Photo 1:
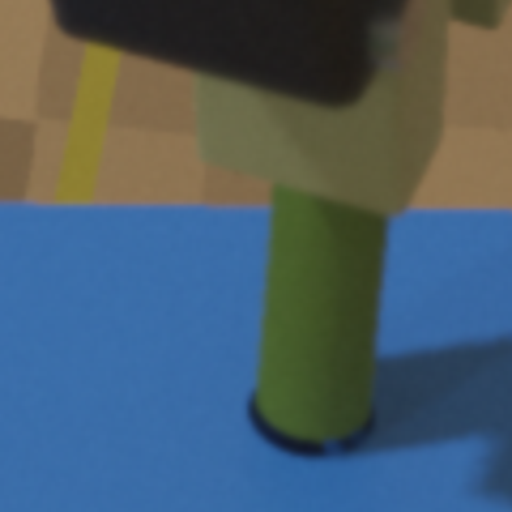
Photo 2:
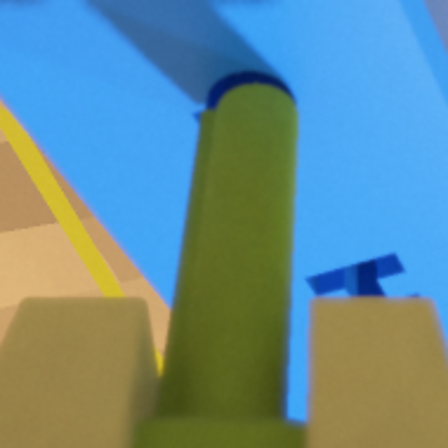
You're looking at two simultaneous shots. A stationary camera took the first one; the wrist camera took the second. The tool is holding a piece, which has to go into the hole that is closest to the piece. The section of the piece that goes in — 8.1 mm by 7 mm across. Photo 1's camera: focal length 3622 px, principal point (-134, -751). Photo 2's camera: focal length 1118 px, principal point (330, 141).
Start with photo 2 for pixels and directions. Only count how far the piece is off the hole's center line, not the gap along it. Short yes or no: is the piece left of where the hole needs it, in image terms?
No

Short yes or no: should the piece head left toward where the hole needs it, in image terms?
Yes

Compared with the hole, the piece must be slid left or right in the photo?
Left

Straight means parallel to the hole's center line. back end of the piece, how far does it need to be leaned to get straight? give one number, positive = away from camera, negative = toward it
+2°

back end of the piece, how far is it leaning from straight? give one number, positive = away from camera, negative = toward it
-2°

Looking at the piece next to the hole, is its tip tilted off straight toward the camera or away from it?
Its tip is tilted off away from the camera.

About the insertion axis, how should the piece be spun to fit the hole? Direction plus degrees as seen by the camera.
CCW 23°

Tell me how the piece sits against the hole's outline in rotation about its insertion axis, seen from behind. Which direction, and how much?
Clockwise, 23 degrees

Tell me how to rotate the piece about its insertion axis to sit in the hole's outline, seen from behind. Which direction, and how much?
Counterclockwise, 23 degrees
